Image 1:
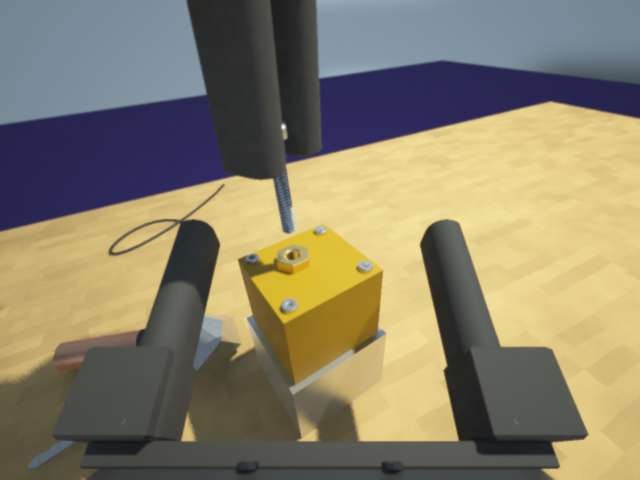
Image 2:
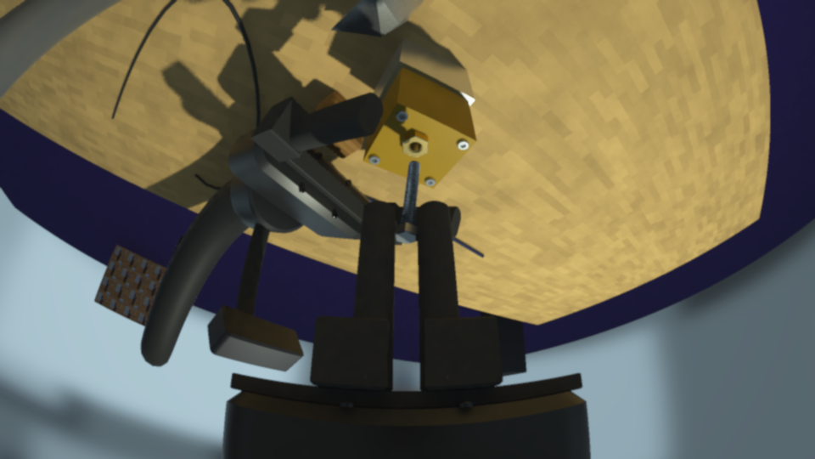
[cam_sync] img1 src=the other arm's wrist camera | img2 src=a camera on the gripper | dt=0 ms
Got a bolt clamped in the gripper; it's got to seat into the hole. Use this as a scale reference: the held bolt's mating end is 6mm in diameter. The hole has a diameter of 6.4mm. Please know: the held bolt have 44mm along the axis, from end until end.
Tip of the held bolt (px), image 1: (289, 229)
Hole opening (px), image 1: (292, 254)
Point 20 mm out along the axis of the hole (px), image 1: (287, 216)
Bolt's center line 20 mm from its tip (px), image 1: (282, 188)
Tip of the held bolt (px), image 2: (414, 164)
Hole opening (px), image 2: (415, 147)
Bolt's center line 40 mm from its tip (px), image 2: (406, 230)
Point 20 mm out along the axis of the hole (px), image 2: (414, 173)
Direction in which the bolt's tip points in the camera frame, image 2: [0.10, -0.81, 0.58]
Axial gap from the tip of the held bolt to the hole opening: 13 mm
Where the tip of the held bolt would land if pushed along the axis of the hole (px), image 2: (415, 147)
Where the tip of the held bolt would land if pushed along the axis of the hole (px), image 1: (292, 254)
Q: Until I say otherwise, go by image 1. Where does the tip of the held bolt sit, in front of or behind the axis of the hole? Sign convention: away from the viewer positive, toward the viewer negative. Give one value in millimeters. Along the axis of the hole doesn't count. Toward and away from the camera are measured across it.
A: 0
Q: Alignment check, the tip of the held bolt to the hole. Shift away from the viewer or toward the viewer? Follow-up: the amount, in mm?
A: 0 mm
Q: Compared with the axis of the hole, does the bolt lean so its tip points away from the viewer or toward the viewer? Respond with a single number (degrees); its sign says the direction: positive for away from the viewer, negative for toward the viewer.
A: 3
